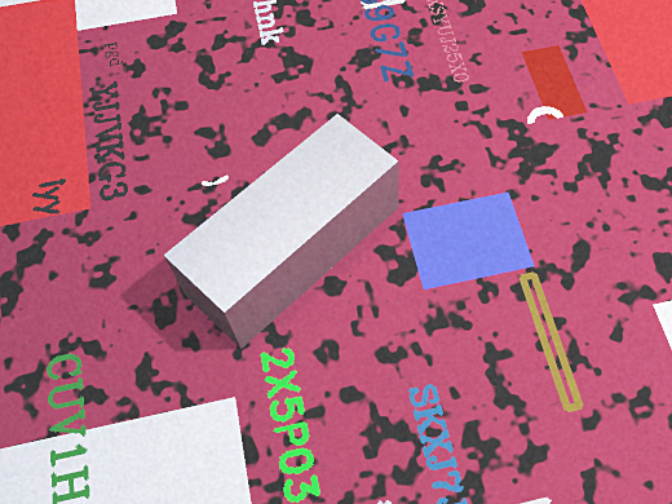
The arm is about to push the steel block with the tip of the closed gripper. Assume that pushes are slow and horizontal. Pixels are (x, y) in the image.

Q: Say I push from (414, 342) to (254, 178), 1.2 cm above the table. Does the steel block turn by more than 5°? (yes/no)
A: yes
